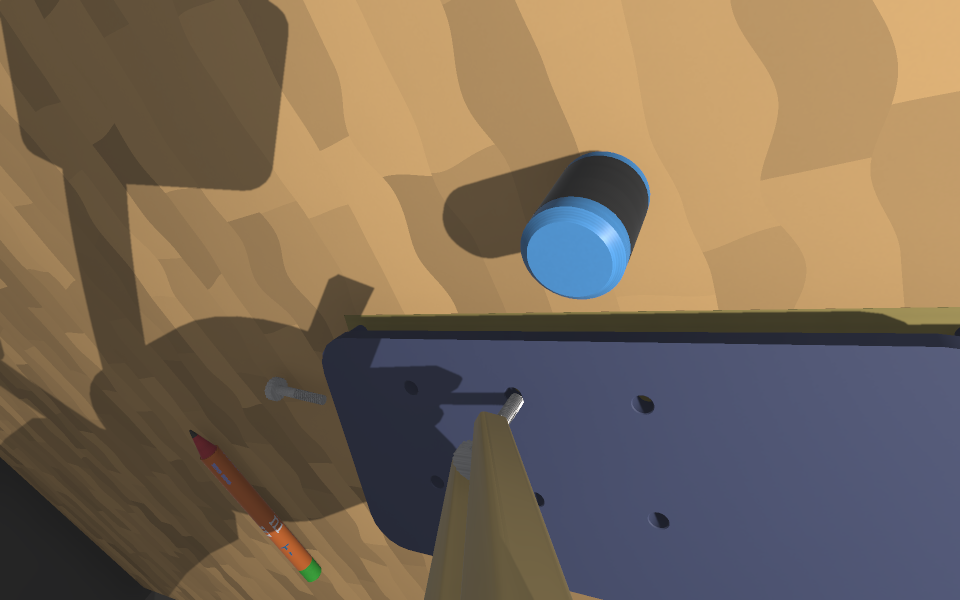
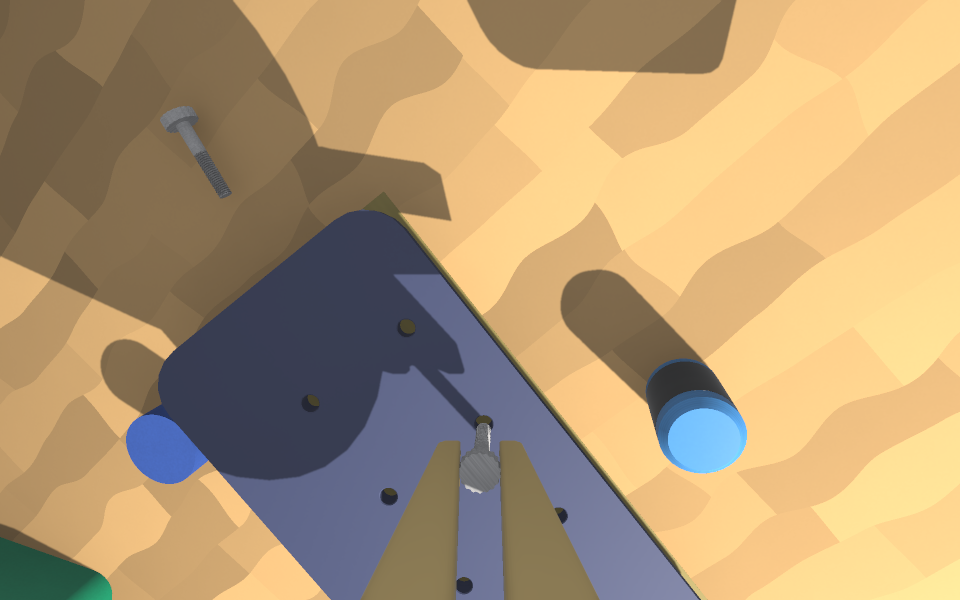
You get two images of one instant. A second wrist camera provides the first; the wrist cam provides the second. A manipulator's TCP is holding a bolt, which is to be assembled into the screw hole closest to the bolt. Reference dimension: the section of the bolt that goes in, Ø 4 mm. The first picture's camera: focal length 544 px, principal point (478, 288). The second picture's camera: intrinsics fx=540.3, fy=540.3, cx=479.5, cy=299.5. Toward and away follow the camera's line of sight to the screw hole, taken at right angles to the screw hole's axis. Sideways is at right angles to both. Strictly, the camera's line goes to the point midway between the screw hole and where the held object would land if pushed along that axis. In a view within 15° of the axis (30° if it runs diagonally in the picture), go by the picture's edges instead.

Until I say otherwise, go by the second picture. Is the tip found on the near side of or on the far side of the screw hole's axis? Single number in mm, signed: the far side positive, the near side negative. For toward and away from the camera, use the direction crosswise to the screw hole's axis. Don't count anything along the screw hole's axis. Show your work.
The second picture: tip at (483, 429), screw hole at (483, 424)
The first picture: tip at (517, 399), screw hole at (513, 395)
Let g be the gap along the axis, d the offset away from the second picture's camera, and s the offset to the right in the second picture
s ≈ -0.1 mm
In the second picture it looks 1.4 mm out along the axis: 0.33 g + 0.94 d = 1.4
In the first picture it looks 0.1 mm out along the axis: 0.66 g - 0.07 d - 0.75 s = 0.1
Solving: g = 0.2 mm, d = 1.4 mm
So: 1.4
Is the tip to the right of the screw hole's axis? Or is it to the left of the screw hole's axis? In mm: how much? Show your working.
Tip at (483, 429), screw hole at (483, 424)
Gap along the axis ≈ 0.2 mm
Pushed straight in, it lands at (483, 429)
Its miss has a component of 0.2 px left
Scale that way ≈ 3.67 px/mm
Offset = 0.2 / 3.67 = 0.1 mm
So: left, 0.1 mm
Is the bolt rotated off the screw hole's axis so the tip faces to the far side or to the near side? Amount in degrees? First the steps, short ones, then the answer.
If it were straight, the bolt would be seen about 20° from end-on
It's seen about 21° from end-on
Its tail end leans 21 - 20 = 1° to the far side, so its tip points to the near side
So: near side, 1°
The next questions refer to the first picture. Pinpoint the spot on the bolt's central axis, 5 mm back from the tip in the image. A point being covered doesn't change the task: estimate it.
(509, 410)
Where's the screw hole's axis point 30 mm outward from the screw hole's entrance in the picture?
(457, 467)
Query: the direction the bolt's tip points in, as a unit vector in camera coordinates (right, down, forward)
[0.45, -0.41, 0.80]
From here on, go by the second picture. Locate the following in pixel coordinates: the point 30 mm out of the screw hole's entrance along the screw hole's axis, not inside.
(484, 471)
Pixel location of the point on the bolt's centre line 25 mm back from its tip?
(479, 470)
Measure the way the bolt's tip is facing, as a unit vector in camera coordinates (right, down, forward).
[0.04, -0.14, 0.99]
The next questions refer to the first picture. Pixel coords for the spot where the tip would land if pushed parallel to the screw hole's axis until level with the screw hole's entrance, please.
(517, 398)
